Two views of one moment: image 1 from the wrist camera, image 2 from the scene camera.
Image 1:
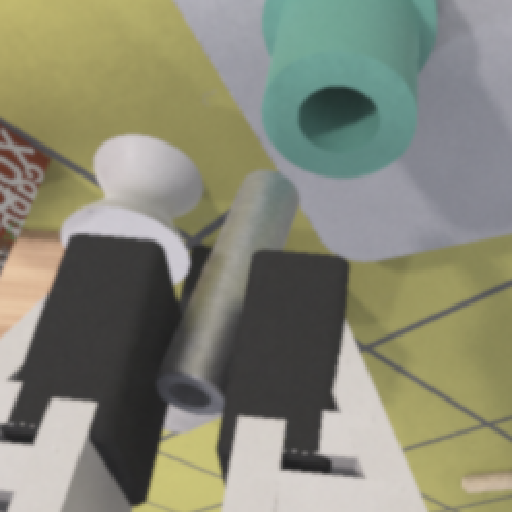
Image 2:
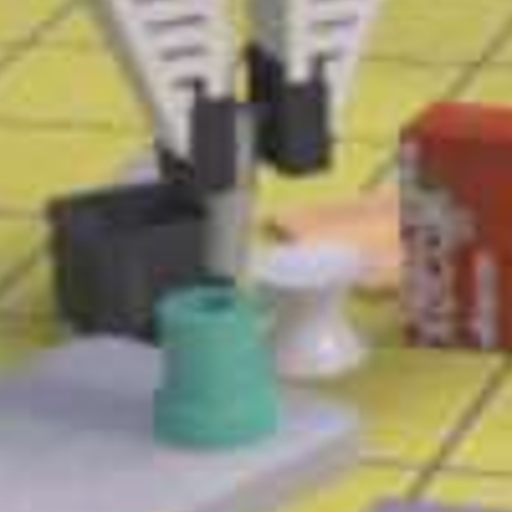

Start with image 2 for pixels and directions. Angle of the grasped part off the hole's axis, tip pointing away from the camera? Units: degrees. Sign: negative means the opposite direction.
1
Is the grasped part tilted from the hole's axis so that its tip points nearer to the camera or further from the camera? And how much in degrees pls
1 degree further
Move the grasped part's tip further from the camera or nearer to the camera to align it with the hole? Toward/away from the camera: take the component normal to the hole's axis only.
Nearer
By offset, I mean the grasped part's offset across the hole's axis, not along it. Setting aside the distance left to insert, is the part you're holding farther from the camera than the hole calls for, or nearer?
Farther
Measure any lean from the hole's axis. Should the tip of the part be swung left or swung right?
It should be swung right.
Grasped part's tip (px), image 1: [270, 194]
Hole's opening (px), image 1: [338, 120]
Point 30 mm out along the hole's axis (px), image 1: [310, 375]
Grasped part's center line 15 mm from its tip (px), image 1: [231, 292]
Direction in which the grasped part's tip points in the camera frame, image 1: [0.23, -0.78, 0.58]
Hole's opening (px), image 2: [208, 304]
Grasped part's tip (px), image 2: [225, 268]
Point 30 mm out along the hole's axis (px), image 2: [197, 126]
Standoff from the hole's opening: 1.6 mm
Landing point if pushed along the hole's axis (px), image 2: [225, 277]
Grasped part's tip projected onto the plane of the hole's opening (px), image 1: [272, 184]
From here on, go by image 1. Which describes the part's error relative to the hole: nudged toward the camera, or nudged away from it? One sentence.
It's nudged away from the camera.
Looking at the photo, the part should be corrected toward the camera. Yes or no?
Yes
